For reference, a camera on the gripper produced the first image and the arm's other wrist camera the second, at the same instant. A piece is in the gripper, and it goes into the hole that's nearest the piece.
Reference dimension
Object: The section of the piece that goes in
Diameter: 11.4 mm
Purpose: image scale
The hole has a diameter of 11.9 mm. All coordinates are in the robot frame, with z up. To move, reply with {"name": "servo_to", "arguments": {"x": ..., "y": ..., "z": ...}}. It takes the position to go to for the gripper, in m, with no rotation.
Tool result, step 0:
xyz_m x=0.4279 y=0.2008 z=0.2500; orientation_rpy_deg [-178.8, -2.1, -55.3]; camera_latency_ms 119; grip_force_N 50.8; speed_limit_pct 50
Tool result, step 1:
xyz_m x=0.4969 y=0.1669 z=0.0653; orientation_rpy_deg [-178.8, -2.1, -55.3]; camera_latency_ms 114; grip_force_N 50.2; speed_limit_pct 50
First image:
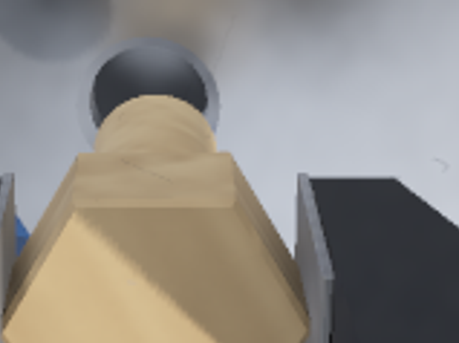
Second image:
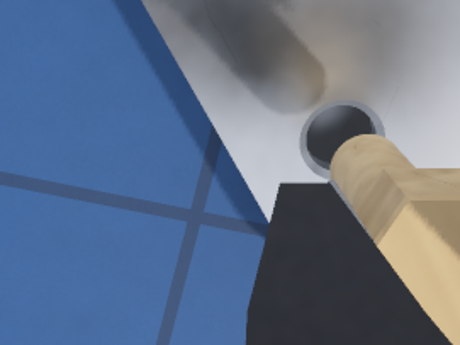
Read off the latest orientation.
[-178.8, -2.1, -55.3]

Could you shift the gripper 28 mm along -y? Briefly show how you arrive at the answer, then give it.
Now at x=0.4969 y=0.1669 z=0.0653
Move by x=0.0000 y=-0.0280 z=0.0000
x: 0.4969 + 0.0000 = 0.4969
y: 0.1669 - 0.0280 = 0.1389
z: 0.0653 + 0.0000 = 0.0653
Final answer: {"name": "servo_to", "arguments": {"x": 0.4969, "y": 0.1389, "z": 0.0653}}
